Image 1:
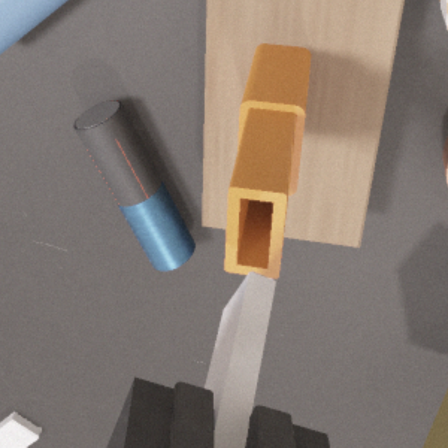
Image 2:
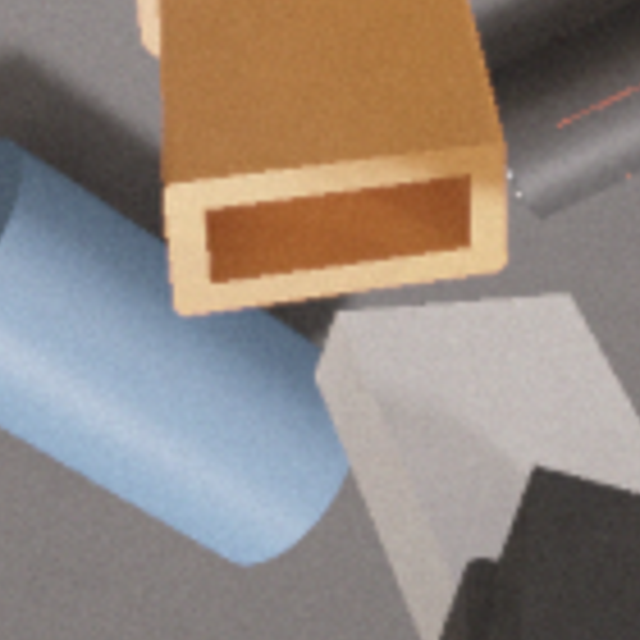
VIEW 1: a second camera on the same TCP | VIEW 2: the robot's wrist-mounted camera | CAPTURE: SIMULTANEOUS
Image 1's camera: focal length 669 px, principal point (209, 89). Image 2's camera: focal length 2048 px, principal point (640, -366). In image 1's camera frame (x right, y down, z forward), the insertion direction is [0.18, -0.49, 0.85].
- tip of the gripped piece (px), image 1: (249, 292)
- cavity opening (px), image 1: (254, 234)
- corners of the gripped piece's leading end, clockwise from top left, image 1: (253, 271), (271, 278), (245, 312), (229, 305)
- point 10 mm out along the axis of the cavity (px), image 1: (248, 268)
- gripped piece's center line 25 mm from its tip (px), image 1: (222, 417)
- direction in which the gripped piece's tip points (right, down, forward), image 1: [0.23, -0.66, 0.72]
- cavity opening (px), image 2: (340, 229)
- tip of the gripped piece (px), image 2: (440, 324)
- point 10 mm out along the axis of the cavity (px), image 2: (354, 333)
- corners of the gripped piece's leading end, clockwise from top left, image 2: (341, 311), (550, 295), (533, 337), (325, 355)
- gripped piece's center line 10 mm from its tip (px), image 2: (496, 440)
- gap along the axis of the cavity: 10.9 mm
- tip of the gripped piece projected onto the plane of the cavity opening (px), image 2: (419, 211)
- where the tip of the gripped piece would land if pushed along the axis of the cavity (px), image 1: (255, 254)
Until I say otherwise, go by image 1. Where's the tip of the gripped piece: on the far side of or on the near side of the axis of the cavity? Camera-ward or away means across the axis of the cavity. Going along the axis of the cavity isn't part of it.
far side
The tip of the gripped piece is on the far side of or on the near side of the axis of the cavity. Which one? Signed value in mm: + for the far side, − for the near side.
5.6
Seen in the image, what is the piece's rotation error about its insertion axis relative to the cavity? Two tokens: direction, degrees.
clockwise 18.1
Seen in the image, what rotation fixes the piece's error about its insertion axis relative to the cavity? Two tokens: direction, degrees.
anticlockwise 18.1
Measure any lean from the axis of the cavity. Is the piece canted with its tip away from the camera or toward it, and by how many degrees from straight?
Tip toward the camera, 12.8°
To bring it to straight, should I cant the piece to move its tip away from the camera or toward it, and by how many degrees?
Tip away from the camera, 12.8°
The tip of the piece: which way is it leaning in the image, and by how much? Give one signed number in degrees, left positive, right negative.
-2.5°
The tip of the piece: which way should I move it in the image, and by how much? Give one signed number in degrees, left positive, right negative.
2.5°
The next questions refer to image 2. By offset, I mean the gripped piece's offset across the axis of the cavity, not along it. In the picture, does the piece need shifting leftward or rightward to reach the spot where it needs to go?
It needs shifting leftward.
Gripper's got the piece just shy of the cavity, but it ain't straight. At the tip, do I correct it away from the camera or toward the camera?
Away
